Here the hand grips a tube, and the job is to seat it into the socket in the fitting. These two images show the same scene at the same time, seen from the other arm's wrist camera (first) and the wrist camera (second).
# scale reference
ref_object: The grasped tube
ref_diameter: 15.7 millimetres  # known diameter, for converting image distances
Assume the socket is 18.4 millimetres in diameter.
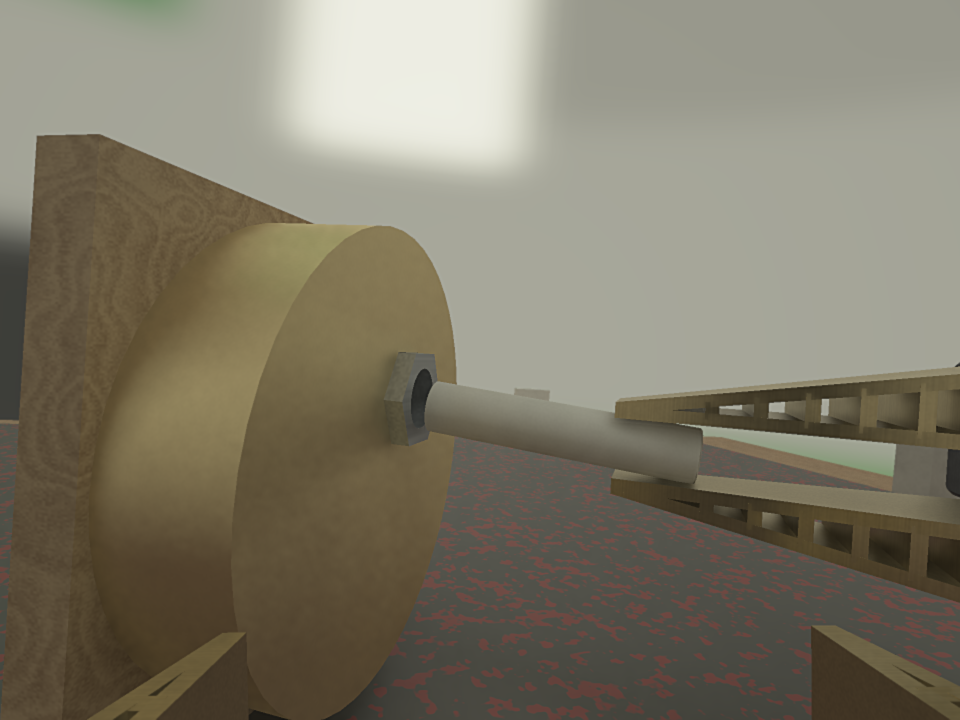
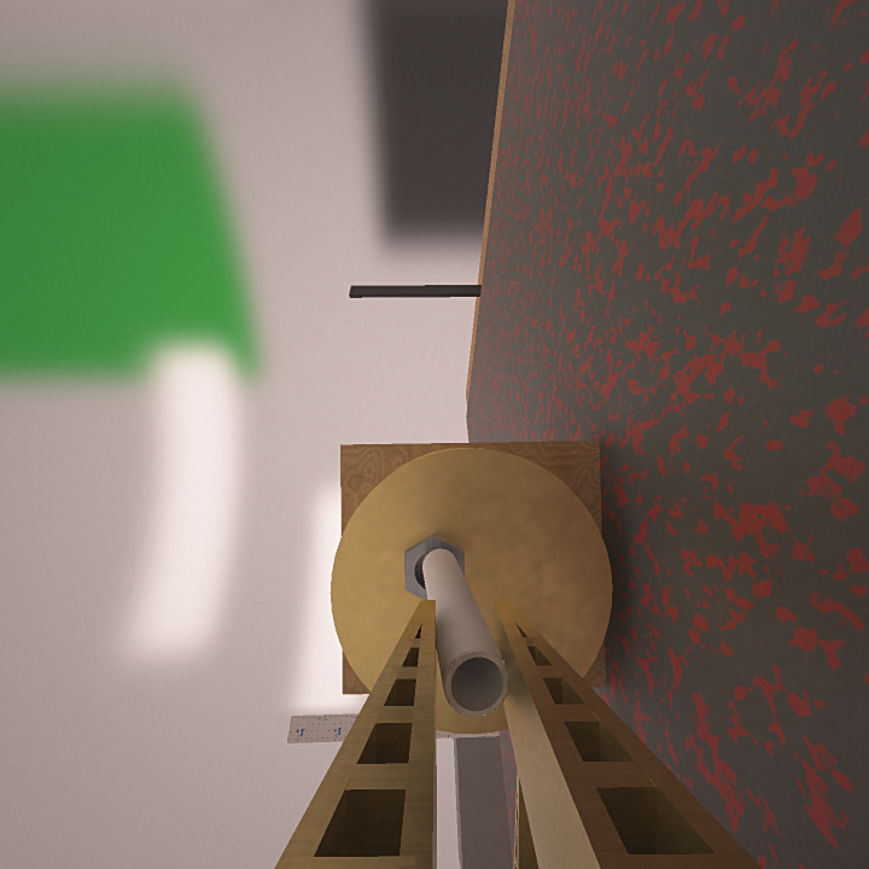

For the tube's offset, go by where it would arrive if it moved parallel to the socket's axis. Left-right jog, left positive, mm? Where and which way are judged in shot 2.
2.6 mm

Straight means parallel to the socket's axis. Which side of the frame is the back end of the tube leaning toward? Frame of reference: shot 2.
Right

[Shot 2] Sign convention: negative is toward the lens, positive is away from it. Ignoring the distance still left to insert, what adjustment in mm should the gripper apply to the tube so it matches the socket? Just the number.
3.0
